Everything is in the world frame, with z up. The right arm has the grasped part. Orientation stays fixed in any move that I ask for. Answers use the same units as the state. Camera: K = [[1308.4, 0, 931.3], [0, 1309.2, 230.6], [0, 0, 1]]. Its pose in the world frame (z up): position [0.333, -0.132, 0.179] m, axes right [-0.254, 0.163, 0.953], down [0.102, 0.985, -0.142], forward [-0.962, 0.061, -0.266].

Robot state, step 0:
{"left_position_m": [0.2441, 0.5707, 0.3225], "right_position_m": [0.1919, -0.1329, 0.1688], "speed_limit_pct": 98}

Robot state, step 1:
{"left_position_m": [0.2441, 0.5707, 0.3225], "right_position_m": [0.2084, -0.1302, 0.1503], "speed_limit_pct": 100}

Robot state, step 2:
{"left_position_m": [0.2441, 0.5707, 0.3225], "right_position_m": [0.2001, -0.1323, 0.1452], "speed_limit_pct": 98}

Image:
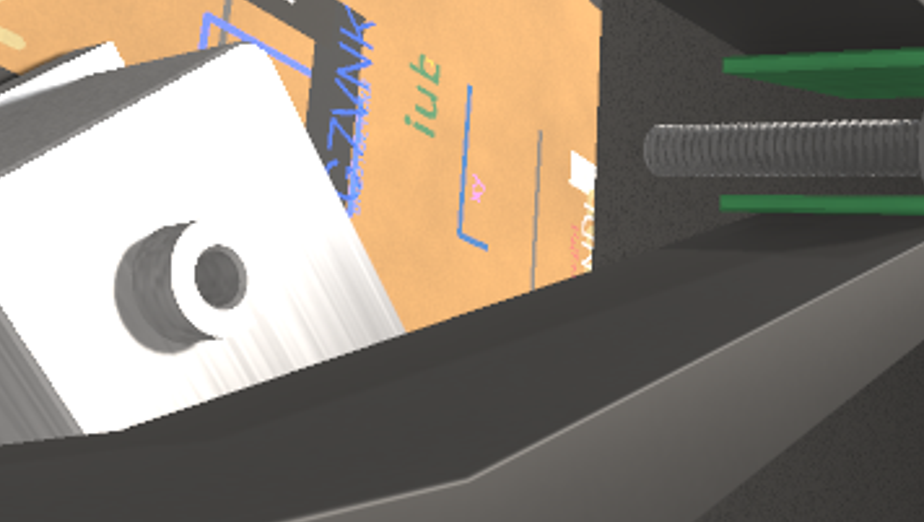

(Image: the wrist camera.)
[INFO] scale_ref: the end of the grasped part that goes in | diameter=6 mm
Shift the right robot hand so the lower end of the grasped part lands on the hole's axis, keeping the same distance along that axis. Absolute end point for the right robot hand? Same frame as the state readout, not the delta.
[0.1937, -0.1260, 0.1452]
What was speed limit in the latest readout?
98%
